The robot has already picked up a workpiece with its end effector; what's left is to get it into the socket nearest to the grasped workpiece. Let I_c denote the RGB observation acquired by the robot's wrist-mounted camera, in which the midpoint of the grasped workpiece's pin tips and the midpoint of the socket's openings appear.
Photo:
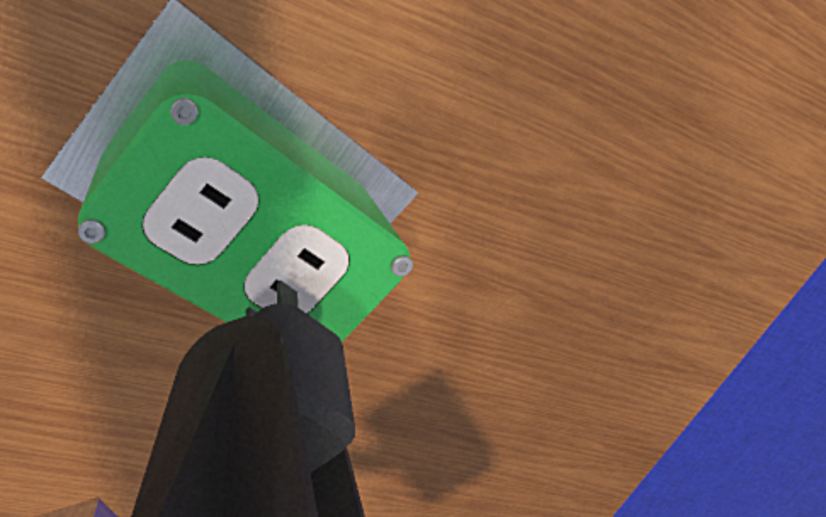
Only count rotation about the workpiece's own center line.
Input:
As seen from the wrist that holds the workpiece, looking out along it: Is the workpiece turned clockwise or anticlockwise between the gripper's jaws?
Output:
anticlockwise
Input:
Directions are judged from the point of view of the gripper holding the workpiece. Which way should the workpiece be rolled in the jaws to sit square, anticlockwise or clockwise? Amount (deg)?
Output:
clockwise, 24°
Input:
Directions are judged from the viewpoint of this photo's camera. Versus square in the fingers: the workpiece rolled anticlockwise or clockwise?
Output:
anticlockwise
